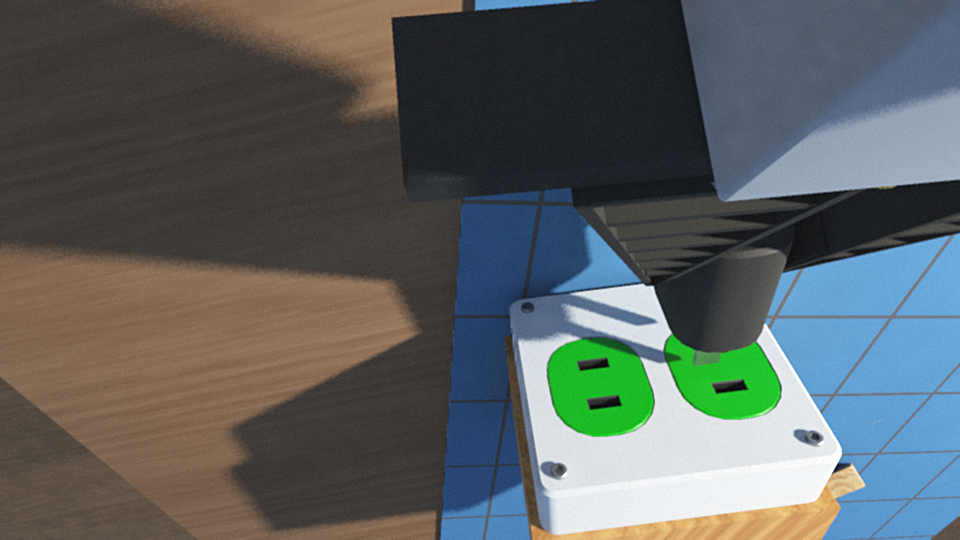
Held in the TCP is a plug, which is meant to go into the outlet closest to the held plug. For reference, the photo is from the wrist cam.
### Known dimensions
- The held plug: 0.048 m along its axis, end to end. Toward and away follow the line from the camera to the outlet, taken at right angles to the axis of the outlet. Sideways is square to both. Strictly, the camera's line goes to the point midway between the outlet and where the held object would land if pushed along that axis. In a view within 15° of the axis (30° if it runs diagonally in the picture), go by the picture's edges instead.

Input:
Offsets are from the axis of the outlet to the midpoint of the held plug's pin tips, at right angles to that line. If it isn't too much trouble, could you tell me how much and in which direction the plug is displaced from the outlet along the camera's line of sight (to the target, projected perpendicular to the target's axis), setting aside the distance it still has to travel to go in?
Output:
2.6 mm away from the camera

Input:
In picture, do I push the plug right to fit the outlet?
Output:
Yes

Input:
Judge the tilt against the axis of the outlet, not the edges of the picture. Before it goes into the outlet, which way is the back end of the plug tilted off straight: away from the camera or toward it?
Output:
The back end is tilted 5° toward the camera.
